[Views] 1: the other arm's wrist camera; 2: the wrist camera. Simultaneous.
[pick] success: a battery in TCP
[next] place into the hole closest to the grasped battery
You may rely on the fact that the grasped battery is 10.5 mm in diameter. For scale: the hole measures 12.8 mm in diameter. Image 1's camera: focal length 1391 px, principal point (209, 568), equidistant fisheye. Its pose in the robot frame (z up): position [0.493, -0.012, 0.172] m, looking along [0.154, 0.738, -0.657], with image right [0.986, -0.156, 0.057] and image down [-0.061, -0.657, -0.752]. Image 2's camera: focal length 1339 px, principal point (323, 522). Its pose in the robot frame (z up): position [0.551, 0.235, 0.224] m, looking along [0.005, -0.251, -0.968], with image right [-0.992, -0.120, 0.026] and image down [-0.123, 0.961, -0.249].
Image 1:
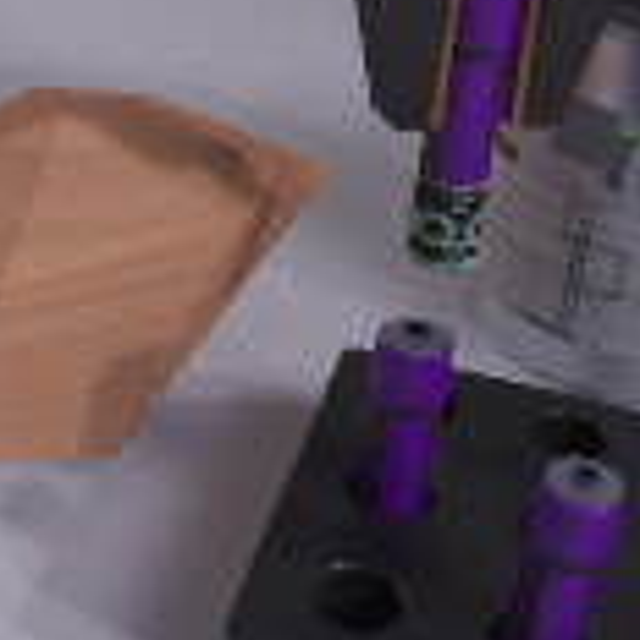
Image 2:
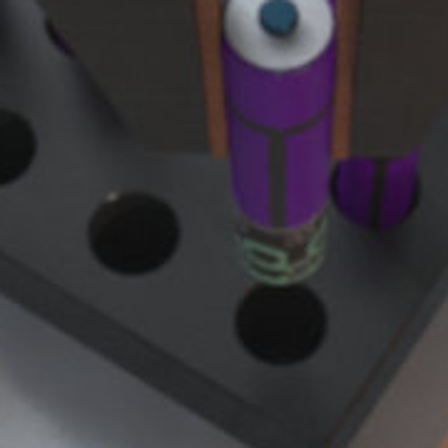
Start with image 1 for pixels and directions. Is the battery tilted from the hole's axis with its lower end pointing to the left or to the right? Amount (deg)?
0°

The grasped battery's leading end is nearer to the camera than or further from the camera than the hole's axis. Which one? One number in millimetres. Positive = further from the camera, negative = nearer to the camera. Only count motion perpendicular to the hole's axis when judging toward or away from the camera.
0.9

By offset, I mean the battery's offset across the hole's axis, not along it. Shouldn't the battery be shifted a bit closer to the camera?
Yes
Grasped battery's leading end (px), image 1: (439, 256)
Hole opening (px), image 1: (418, 401)
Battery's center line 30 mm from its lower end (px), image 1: (469, 72)
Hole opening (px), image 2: (281, 321)
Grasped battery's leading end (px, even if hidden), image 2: (280, 245)
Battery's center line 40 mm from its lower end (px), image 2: (278, 48)
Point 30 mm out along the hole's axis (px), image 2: (280, 221)
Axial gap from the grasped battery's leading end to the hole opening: 25.8 mm
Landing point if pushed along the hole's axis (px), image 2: (281, 328)
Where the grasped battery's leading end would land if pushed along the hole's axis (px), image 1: (415, 397)

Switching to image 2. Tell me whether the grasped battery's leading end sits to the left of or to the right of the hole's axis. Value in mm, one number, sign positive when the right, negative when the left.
0.0

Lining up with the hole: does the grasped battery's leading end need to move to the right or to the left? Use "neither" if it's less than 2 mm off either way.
neither
